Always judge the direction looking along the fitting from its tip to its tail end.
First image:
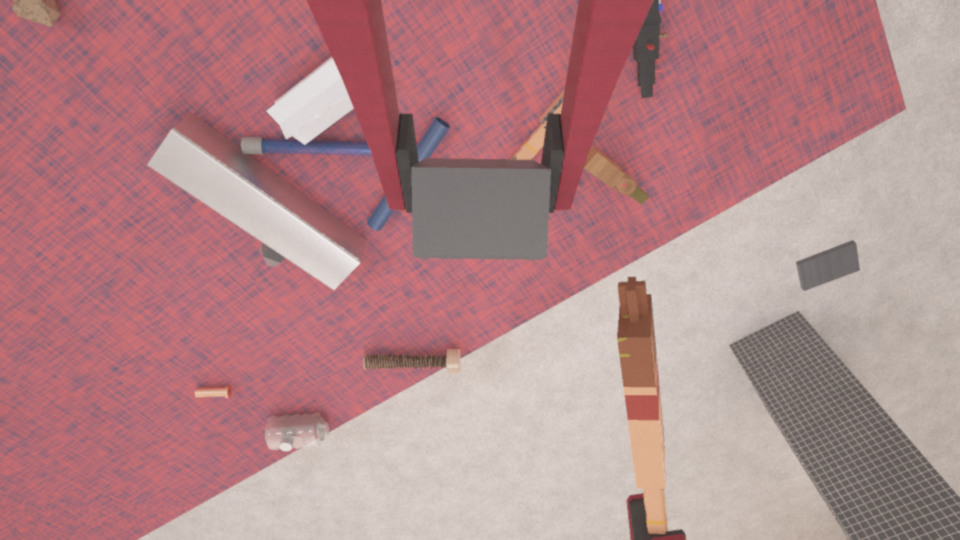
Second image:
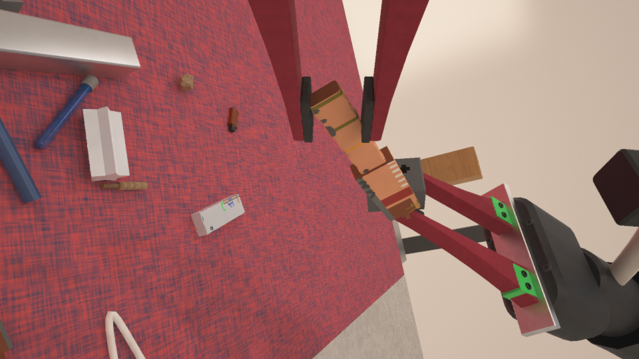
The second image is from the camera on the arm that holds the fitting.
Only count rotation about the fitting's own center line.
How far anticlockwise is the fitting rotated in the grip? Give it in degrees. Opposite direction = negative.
-20
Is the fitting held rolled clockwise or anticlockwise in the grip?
Clockwise
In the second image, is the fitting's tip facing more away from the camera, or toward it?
Away
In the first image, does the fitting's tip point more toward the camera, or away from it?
Toward
